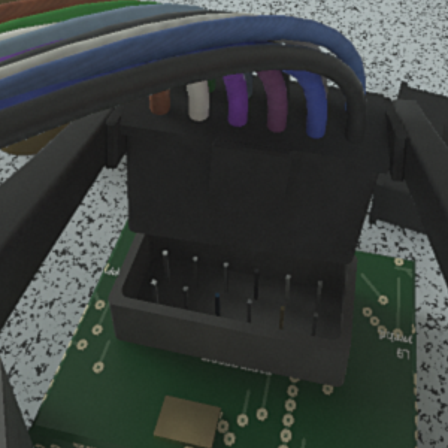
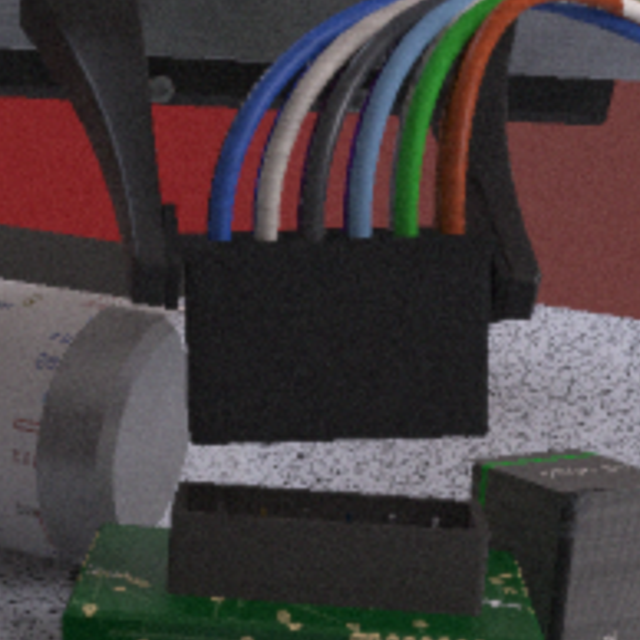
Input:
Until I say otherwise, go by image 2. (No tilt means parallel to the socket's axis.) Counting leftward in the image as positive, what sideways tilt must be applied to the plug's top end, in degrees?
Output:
-5°
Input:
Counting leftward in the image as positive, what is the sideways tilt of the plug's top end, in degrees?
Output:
5°
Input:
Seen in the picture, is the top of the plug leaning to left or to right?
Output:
left
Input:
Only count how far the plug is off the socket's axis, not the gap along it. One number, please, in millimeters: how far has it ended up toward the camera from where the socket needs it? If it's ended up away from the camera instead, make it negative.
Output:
+5.0 mm
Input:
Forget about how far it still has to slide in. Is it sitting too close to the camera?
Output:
Yes
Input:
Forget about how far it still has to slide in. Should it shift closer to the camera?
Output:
No
